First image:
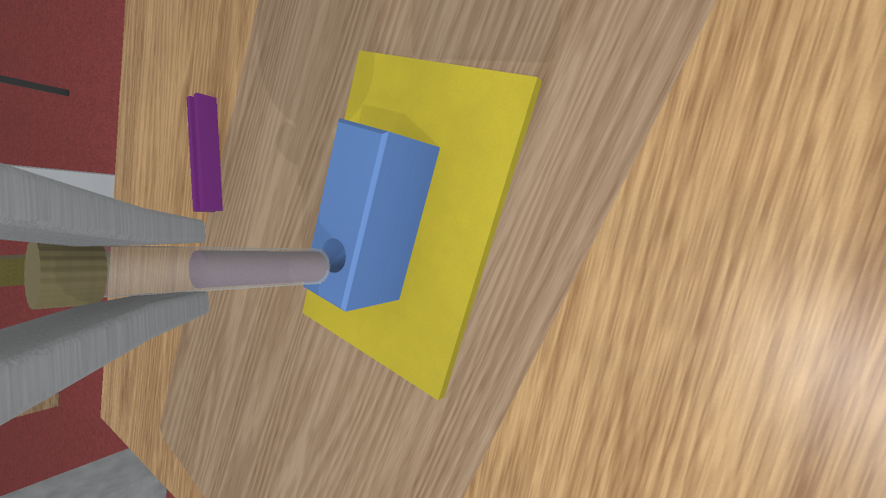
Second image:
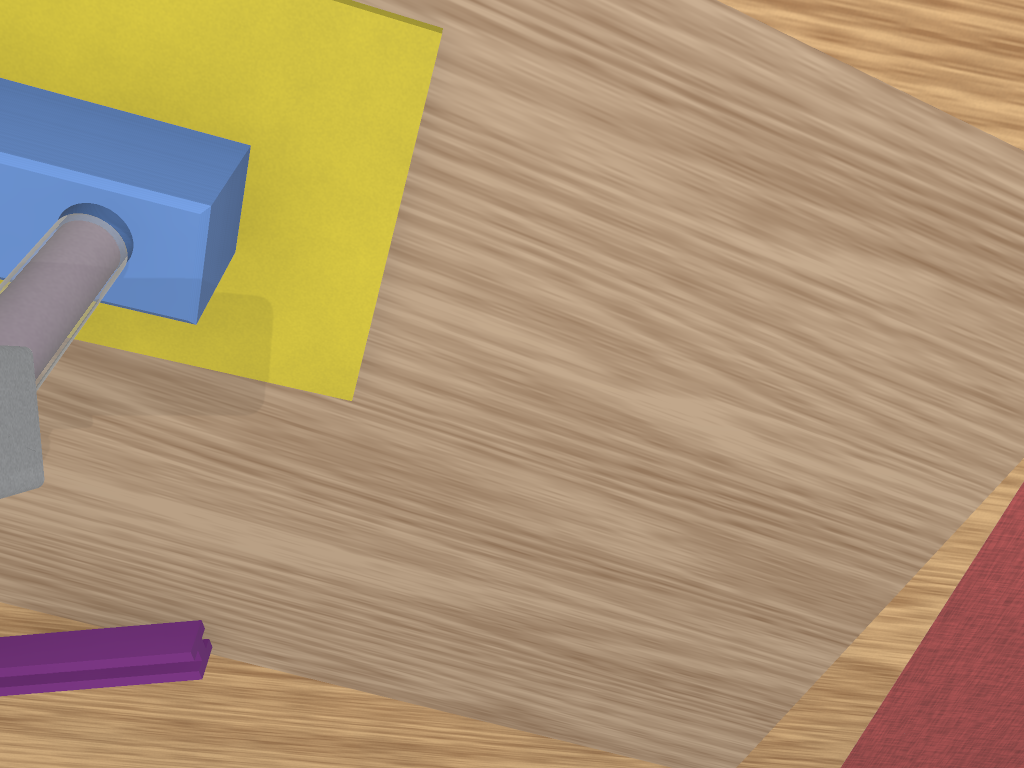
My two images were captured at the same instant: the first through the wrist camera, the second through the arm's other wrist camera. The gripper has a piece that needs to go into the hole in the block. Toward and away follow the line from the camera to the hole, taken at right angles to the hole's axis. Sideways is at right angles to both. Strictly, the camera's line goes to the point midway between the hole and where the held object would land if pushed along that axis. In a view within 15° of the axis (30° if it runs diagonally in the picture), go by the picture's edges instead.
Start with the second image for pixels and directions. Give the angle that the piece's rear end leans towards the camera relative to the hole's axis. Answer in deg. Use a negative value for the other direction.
-5
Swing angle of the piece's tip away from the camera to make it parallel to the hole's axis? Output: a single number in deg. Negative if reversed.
5
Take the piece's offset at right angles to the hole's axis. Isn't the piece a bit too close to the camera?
Yes
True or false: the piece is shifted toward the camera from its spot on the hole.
True
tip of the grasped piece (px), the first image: [319, 266]
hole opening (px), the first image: [333, 255]
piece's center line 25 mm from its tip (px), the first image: [265, 267]
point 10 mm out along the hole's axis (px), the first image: [315, 256]
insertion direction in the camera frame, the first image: [0.53, -0.04, 0.85]
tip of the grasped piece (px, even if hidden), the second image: [91, 244]
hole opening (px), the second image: [95, 237]
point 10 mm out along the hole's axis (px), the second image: [77, 258]
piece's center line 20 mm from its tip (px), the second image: [48, 298]
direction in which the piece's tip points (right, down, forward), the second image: [0.01, -0.61, 0.79]
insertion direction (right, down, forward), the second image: [-0.03, -0.55, 0.84]
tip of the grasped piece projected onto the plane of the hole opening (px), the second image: [109, 223]
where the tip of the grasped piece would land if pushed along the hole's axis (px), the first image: [338, 264]
